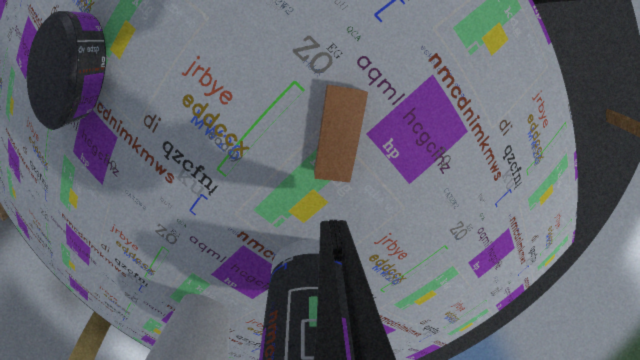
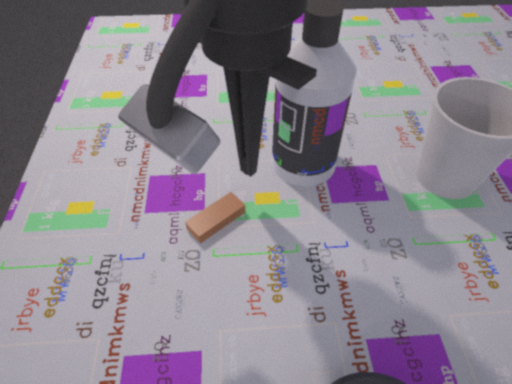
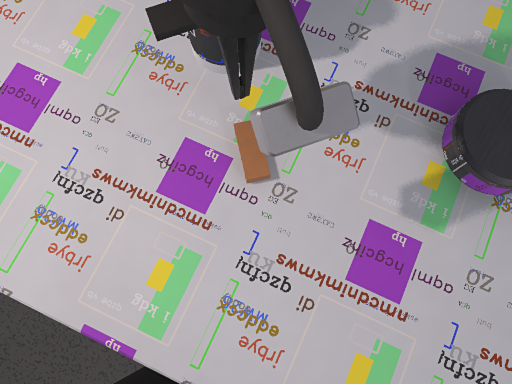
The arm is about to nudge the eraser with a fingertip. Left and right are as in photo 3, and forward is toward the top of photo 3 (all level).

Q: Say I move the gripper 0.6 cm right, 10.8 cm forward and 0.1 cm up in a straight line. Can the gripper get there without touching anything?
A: No
